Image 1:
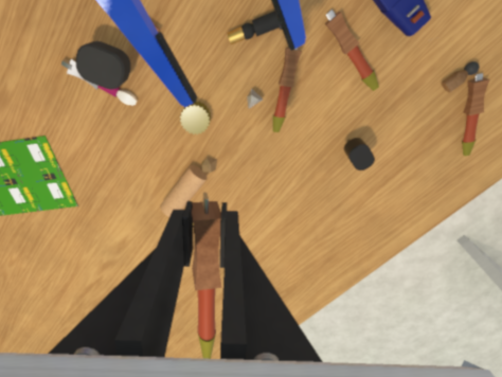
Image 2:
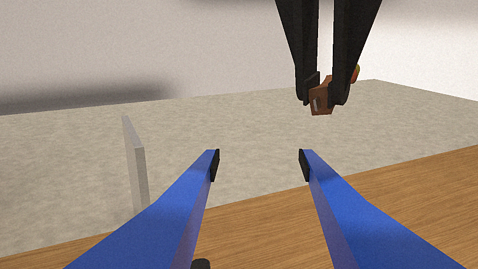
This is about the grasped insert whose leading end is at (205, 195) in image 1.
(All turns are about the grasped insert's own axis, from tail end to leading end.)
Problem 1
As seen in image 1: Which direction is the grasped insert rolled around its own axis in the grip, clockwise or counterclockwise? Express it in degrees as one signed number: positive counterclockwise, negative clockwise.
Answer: 12
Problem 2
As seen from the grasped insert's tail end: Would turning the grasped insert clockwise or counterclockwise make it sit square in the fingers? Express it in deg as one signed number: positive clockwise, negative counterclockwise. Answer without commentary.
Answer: -12
